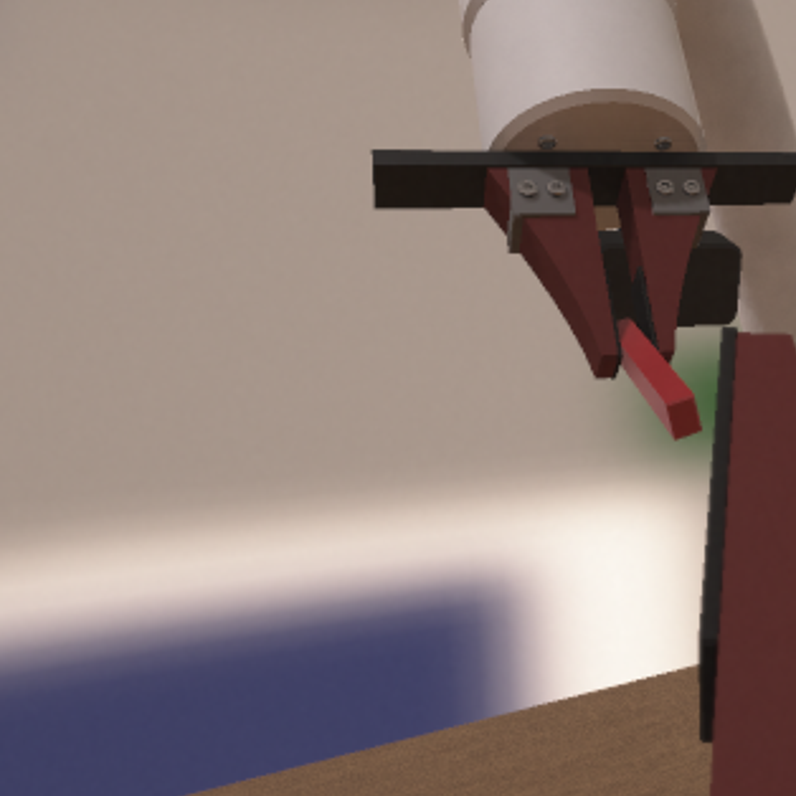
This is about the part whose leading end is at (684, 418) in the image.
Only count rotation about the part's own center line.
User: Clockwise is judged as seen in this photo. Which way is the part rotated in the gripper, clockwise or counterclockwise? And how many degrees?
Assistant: Counterclockwise, 15°
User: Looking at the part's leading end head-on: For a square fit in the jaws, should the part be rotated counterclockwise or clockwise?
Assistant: Clockwise
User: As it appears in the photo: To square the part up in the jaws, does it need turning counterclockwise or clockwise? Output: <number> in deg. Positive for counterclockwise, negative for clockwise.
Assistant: -15
